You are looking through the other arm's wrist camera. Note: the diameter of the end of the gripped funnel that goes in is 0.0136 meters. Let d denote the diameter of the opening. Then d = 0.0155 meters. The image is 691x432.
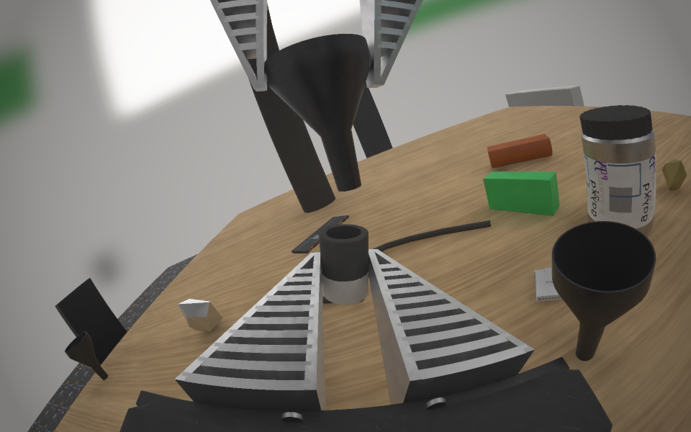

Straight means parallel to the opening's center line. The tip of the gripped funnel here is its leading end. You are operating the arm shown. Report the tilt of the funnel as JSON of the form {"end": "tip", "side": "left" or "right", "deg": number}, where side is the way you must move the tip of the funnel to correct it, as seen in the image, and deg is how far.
{"end": "tip", "side": "left", "deg": 11.7}

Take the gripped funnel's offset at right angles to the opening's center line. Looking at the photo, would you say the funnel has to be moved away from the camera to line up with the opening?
No

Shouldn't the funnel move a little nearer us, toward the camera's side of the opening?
Yes

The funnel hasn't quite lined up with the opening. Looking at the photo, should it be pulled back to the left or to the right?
It should be pulled back to the left.

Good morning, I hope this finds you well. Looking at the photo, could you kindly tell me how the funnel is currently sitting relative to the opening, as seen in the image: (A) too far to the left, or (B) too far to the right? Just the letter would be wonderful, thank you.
B

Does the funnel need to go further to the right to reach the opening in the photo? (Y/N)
N

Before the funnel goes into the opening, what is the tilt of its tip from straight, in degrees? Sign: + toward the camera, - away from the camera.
-2.6°

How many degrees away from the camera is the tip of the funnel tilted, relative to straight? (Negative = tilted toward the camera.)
2.6°

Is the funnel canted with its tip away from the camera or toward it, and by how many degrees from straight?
Tip away from the camera, 2.6°
